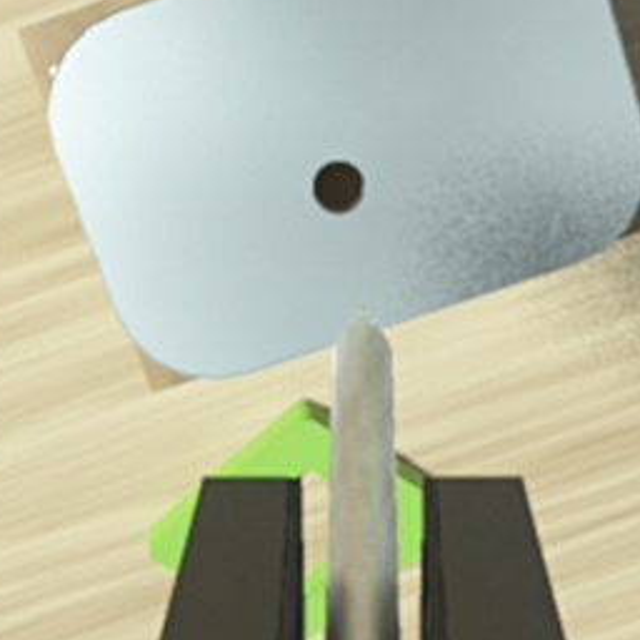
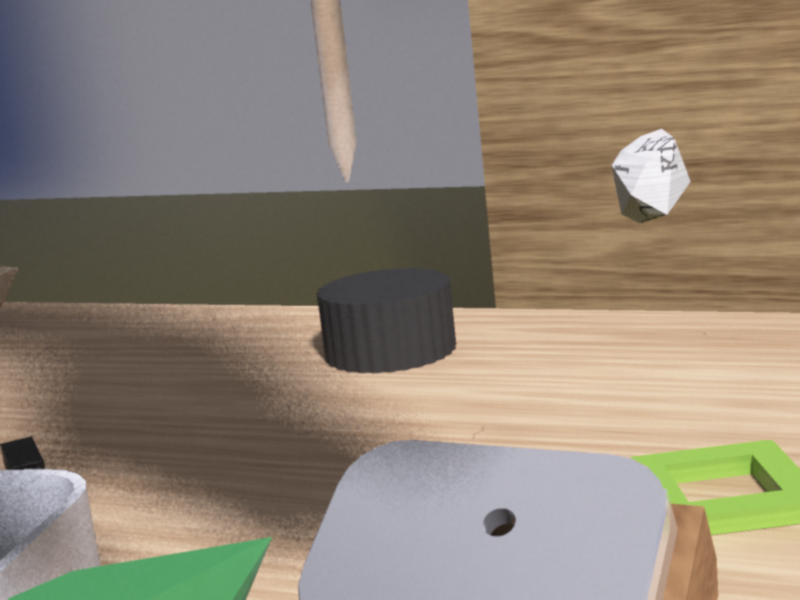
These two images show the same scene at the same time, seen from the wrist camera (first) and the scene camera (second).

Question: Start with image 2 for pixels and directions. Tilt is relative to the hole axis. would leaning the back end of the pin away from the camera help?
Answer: no
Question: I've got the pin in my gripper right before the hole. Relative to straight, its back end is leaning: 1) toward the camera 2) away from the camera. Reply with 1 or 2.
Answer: 2
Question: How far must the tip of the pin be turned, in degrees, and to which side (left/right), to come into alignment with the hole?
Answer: 15 degrees, right
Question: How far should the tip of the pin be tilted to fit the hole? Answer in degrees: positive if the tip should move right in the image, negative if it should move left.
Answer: +15°
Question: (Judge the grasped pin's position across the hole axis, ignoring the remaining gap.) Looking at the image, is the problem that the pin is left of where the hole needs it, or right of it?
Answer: It's left of it.
